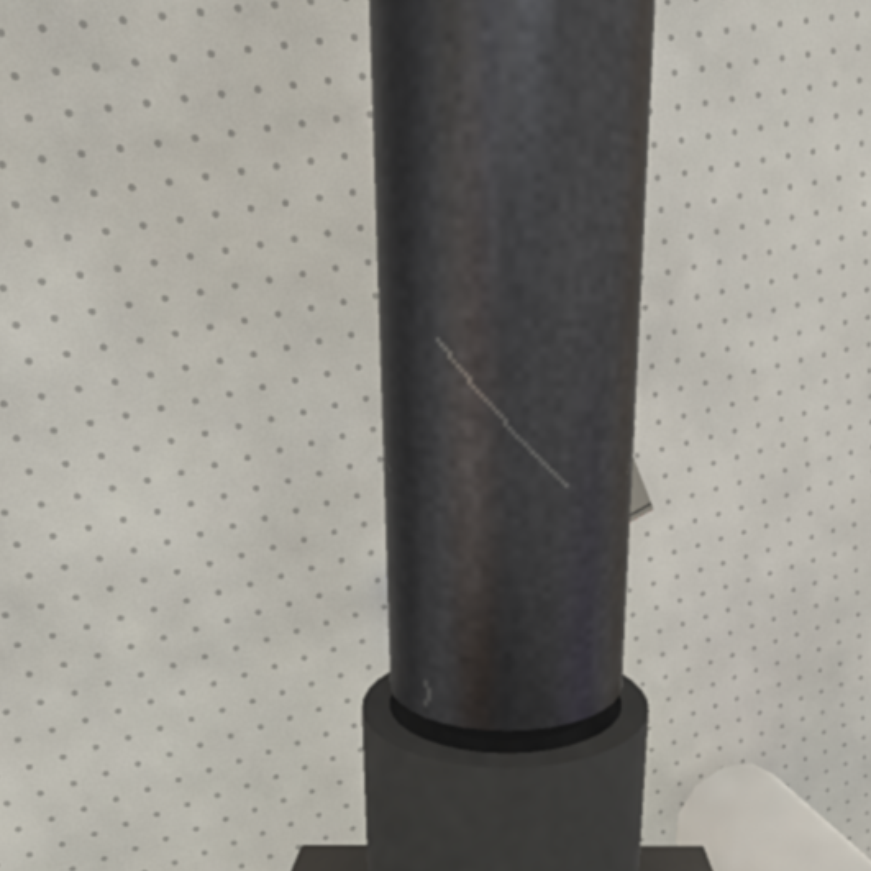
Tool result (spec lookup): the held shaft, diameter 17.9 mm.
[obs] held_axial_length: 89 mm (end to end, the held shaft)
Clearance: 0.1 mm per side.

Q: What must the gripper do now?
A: It's lined up and straight, so guide it straight in.
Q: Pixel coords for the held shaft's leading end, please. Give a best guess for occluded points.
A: (506, 697)
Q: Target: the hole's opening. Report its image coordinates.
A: (506, 699)
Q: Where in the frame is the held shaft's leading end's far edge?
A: (507, 661)
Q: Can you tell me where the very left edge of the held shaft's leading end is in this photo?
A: (411, 697)
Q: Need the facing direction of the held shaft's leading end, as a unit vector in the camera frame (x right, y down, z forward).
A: [-0.02, 0.95, 0.30]
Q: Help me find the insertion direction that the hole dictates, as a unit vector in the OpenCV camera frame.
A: [-0.03, 0.95, 0.30]
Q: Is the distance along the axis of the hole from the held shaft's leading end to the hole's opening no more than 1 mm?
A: yes
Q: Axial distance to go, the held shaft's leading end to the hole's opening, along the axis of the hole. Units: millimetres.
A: 0 mm
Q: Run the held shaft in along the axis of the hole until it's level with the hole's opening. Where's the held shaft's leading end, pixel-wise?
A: (506, 699)
